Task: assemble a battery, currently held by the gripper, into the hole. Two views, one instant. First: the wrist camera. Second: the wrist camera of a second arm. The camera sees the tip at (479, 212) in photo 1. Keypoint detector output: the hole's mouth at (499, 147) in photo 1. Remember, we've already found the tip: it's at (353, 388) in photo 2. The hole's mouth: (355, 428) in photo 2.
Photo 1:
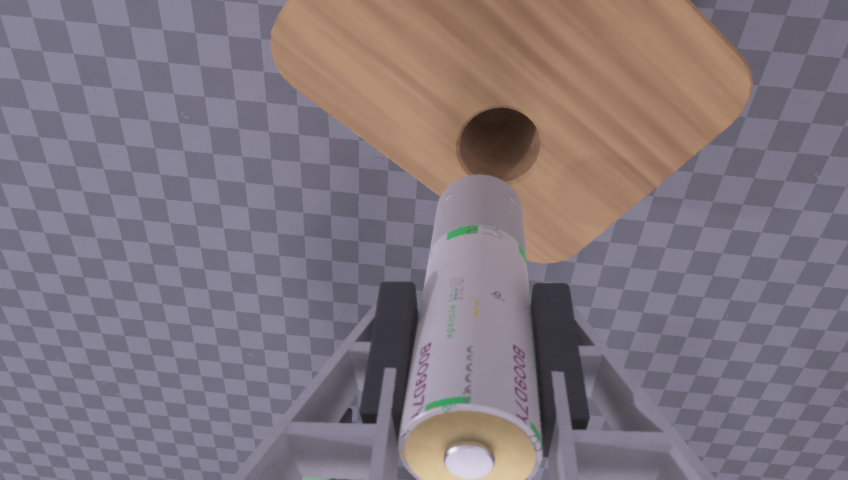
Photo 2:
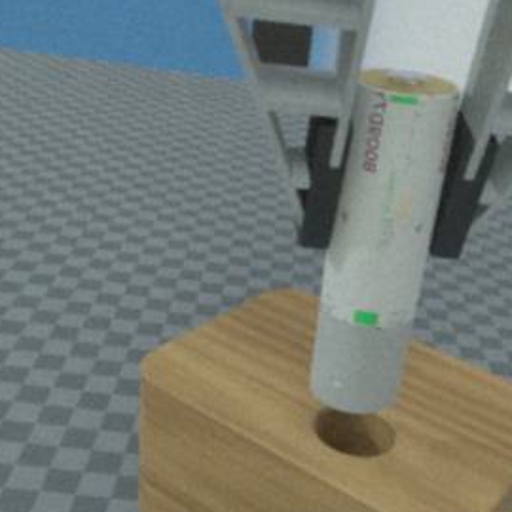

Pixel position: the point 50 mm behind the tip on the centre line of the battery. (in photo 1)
(473, 357)

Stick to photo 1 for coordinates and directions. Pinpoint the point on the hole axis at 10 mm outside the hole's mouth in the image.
(501, 164)

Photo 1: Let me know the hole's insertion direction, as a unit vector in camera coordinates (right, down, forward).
[0.06, -0.54, 0.84]

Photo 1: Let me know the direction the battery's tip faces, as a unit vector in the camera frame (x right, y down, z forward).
[0.09, -0.54, 0.84]

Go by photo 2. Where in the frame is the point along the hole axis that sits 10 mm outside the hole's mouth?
(362, 397)

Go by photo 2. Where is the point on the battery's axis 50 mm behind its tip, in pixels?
(388, 184)

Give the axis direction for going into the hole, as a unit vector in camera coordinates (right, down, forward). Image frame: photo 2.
[-0.12, 0.82, 0.55]

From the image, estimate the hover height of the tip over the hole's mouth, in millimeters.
18.7 mm

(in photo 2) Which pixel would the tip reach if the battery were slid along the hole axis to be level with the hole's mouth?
(340, 449)

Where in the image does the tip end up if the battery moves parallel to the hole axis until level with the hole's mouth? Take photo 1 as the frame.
(479, 177)

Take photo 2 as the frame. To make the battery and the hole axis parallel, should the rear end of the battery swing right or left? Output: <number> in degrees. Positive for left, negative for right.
-1

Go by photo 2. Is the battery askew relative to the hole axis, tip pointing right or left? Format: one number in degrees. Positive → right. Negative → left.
1

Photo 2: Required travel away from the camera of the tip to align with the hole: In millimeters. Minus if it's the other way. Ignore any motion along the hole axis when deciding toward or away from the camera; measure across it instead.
10.0

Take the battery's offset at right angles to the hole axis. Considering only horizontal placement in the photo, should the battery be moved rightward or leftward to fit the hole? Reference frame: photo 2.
It should be moved rightward.

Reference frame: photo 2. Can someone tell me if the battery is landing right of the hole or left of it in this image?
It's landing left of it.

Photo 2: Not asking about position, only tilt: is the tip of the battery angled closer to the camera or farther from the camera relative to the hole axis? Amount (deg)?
0°

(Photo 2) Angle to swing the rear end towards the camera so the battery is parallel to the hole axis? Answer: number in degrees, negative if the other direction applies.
0
